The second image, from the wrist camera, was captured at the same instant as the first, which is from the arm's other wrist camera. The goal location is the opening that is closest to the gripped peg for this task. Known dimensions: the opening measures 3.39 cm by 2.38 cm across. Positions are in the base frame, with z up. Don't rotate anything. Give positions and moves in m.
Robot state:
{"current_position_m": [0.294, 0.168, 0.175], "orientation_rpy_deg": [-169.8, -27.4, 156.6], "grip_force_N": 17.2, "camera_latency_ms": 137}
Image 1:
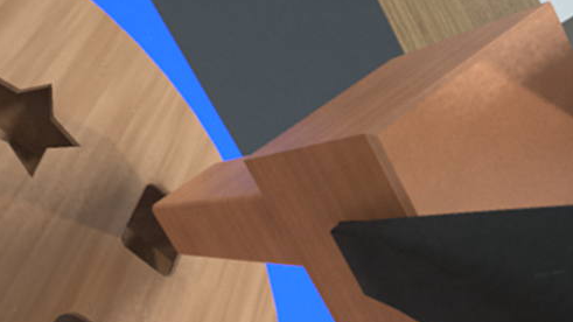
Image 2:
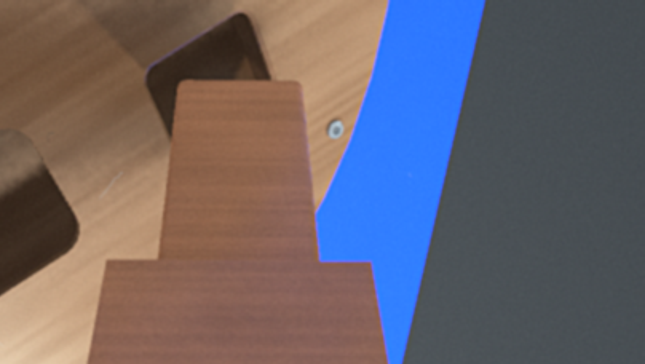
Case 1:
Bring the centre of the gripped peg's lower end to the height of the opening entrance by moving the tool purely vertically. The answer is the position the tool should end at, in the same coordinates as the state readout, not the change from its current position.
[0.294, 0.168, 0.149]
